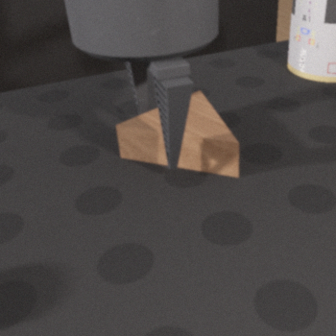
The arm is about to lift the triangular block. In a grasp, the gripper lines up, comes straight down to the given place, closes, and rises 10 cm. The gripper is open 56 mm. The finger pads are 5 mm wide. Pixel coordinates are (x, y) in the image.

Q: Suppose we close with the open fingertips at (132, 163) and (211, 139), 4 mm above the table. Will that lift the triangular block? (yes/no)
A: no
